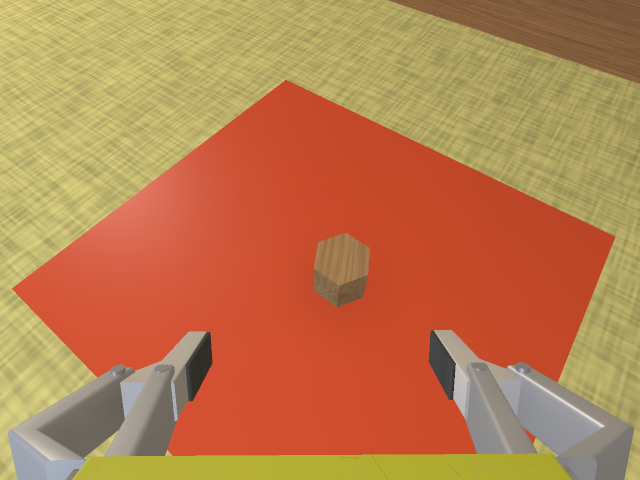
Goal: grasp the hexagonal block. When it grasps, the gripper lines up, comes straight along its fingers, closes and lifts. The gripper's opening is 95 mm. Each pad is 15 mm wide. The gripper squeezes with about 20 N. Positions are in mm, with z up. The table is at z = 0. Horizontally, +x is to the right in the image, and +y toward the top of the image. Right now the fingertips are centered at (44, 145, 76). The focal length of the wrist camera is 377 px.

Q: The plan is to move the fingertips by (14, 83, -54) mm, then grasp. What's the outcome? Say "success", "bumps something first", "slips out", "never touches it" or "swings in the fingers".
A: success
